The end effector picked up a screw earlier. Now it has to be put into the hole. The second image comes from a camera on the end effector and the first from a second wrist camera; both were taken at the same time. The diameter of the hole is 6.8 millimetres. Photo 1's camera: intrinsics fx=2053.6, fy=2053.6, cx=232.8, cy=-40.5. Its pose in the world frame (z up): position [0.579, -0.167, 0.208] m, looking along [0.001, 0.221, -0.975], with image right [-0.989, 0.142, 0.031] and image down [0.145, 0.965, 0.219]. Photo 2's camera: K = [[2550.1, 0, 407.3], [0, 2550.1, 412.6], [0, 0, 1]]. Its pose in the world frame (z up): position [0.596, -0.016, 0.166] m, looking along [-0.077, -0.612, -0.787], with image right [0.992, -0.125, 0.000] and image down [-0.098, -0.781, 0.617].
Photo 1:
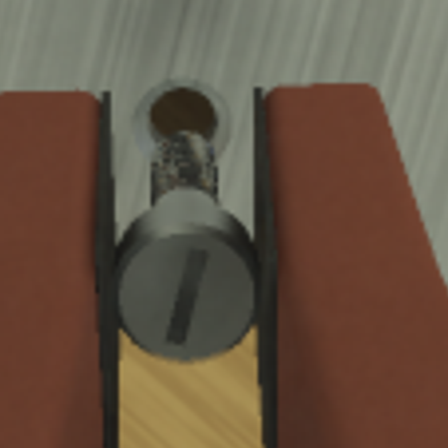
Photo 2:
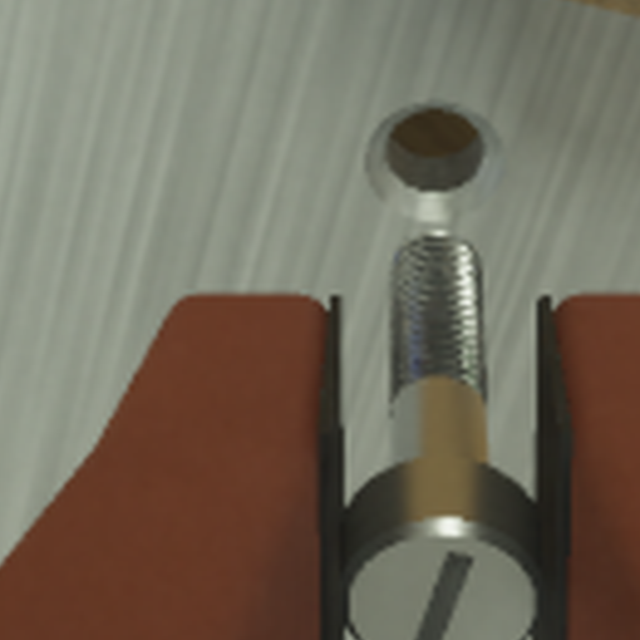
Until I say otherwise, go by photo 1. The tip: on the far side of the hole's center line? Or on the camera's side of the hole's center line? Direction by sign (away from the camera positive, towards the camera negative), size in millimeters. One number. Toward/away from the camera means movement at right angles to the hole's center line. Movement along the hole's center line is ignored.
-0.3
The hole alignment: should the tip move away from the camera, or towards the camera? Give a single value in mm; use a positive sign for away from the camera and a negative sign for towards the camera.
0.3
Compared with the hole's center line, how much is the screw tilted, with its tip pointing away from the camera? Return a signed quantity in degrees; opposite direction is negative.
0
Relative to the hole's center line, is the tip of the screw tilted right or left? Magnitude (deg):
0 degrees
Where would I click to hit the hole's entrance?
(182, 125)
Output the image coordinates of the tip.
(183, 161)
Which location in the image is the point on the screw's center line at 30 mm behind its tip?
(186, 284)
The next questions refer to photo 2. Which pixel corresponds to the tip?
(436, 266)
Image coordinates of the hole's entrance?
(435, 162)
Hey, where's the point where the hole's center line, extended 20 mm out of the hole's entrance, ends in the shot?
(437, 336)
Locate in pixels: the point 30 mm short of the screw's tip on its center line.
(441, 576)
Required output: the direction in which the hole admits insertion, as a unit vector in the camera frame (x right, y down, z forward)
[0.00, -0.62, 0.79]
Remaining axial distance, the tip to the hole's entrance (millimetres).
11.9 mm
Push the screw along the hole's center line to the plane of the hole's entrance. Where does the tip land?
(434, 166)
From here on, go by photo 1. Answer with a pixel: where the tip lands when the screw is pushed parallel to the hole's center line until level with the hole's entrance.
(182, 122)
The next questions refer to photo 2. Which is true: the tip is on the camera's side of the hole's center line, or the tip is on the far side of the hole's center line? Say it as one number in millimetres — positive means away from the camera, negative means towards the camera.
0.3
